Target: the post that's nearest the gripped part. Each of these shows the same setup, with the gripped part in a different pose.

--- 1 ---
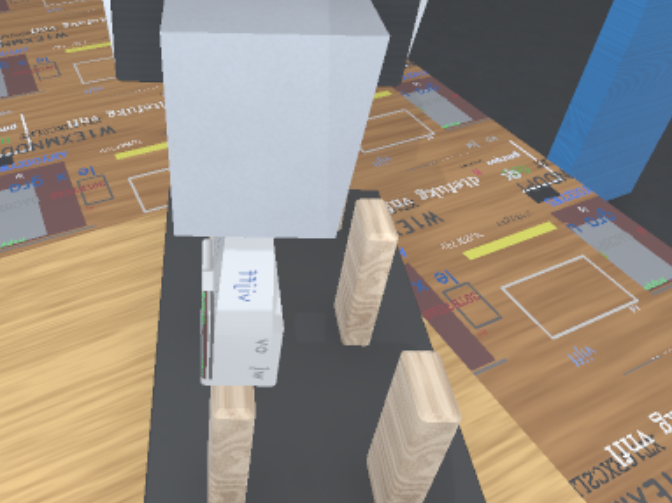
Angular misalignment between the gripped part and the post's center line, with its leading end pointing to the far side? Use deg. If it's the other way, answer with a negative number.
0.0
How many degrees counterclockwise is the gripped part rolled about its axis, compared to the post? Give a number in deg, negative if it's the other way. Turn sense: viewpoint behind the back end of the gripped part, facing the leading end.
0.0
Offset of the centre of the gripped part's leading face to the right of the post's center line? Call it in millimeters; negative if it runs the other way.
0
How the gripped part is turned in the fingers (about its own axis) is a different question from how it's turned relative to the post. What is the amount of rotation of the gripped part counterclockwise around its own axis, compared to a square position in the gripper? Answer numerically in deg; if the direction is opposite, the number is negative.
0.0

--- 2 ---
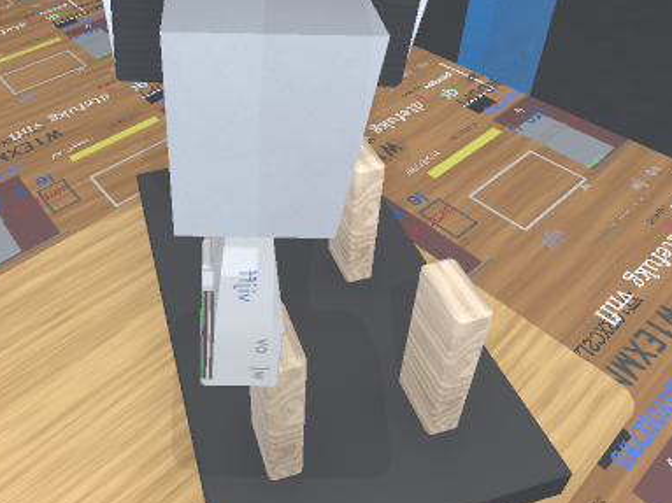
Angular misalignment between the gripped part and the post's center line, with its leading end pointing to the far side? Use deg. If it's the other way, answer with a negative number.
-1.5
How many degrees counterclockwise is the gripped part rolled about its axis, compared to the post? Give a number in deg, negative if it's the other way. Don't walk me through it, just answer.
-13.4
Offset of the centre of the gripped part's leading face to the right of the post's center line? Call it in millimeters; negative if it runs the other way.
-11
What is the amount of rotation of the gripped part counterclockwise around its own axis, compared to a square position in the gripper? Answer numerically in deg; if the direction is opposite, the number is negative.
0.0

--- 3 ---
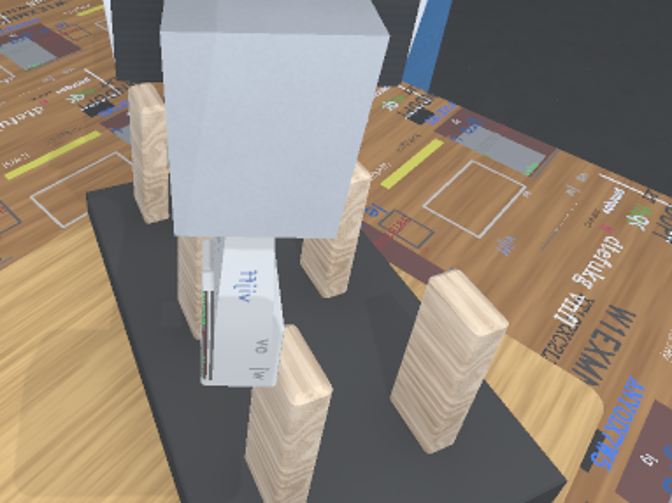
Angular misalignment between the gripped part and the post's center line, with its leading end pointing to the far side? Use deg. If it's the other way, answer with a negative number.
0.0
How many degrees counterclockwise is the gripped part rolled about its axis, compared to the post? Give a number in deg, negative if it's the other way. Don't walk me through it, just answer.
-21.3
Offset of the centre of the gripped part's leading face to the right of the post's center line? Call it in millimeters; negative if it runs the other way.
-16
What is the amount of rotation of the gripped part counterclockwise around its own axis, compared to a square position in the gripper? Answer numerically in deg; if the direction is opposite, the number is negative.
0.0

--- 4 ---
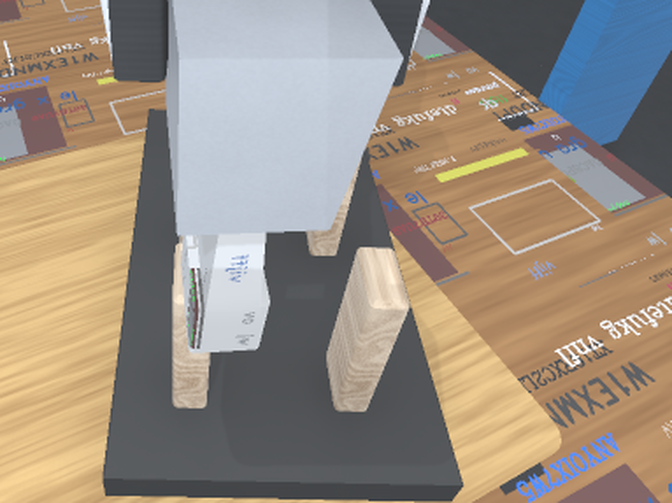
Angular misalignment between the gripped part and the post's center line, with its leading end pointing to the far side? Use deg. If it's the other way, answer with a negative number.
2.2
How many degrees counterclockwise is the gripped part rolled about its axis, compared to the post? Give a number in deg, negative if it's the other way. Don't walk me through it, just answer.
6.4
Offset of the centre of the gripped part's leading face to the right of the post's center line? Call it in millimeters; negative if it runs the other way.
7
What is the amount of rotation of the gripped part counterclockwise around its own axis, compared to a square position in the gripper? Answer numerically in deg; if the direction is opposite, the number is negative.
6.3

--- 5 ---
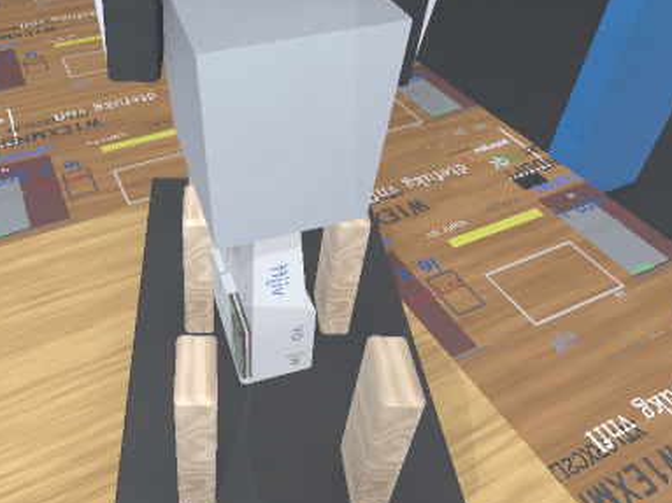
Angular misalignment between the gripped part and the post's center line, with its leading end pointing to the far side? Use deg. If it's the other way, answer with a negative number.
1.4
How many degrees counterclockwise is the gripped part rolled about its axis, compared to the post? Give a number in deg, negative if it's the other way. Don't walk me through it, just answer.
13.7
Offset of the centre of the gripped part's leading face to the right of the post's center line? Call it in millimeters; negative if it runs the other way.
17
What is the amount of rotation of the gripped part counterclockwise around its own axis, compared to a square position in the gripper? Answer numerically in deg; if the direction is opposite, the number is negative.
13.8
